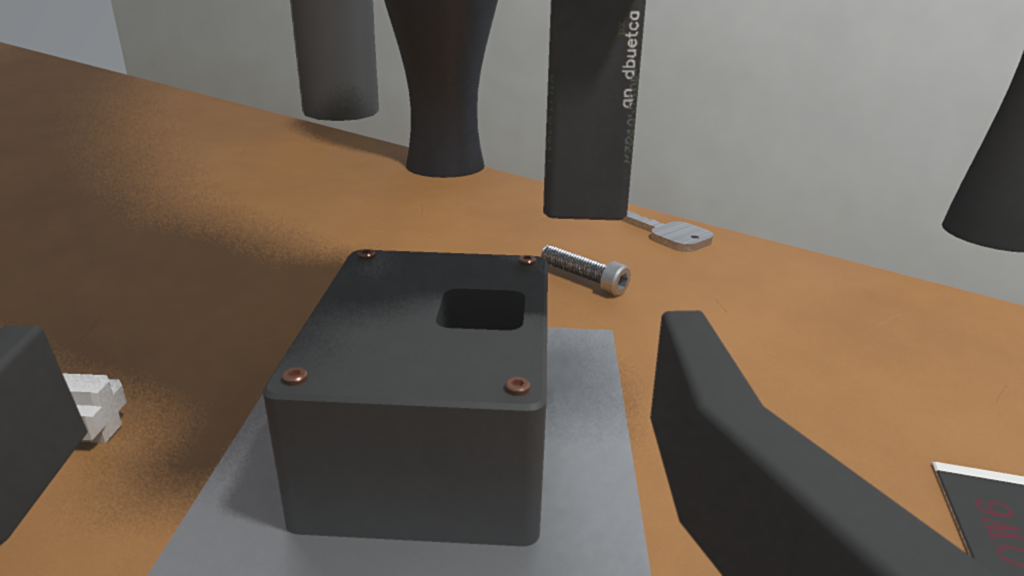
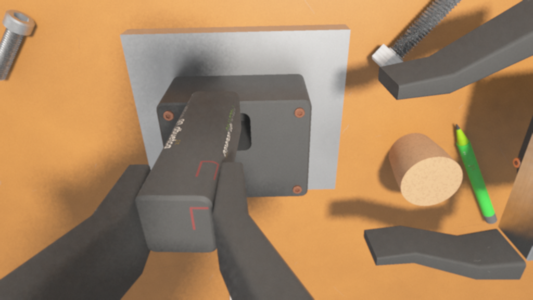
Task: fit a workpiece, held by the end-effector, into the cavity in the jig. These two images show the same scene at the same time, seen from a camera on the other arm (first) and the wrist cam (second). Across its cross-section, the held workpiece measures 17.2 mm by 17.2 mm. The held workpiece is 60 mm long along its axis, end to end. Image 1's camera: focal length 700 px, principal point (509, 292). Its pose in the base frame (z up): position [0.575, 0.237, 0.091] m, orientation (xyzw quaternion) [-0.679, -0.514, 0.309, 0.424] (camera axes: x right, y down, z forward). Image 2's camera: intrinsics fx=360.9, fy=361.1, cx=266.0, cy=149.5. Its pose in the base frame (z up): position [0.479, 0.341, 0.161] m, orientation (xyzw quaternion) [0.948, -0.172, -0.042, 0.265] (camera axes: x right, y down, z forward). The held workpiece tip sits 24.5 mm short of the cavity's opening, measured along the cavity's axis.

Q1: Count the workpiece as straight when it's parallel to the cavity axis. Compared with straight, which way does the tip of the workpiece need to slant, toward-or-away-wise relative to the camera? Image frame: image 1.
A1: Away from the camera

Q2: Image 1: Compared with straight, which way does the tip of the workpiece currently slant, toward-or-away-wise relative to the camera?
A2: Toward the camera

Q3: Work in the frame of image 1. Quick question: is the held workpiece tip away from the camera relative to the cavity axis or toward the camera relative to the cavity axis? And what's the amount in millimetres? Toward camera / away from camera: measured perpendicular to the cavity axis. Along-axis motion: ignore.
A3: 0.9 mm away

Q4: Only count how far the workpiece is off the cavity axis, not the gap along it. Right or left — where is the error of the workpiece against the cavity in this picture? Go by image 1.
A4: Right

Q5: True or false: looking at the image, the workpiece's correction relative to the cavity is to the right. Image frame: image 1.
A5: False

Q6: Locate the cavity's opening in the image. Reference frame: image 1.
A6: (482, 308)

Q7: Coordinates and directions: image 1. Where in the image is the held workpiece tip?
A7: (583, 208)

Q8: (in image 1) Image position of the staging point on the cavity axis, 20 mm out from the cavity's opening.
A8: (481, 226)

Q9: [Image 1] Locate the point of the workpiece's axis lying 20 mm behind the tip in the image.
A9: (589, 112)

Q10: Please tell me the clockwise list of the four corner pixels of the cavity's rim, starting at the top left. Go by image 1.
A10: (445, 287), (525, 290), (522, 331), (433, 327)

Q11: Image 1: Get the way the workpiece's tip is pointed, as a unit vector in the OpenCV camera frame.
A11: [-0.02, 0.91, 0.41]

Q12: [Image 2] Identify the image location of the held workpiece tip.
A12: (217, 112)

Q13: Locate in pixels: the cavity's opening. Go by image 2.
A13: (229, 132)

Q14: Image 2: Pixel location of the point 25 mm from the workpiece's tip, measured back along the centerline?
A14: (204, 147)

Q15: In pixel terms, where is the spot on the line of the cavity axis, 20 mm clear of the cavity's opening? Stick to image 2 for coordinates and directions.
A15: (226, 155)

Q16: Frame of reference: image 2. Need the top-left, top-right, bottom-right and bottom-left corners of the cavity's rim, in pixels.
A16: (206, 113), (250, 112), (251, 150), (210, 151)

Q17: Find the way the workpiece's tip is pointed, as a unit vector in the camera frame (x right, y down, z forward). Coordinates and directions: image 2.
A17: [0.04, -0.52, 0.85]

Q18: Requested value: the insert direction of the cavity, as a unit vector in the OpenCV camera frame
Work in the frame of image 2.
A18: [-0.01, -0.52, 0.86]

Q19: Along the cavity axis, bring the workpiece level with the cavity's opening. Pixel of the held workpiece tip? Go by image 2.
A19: (223, 87)

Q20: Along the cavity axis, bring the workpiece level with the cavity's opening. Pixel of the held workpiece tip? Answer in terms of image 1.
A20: (576, 309)
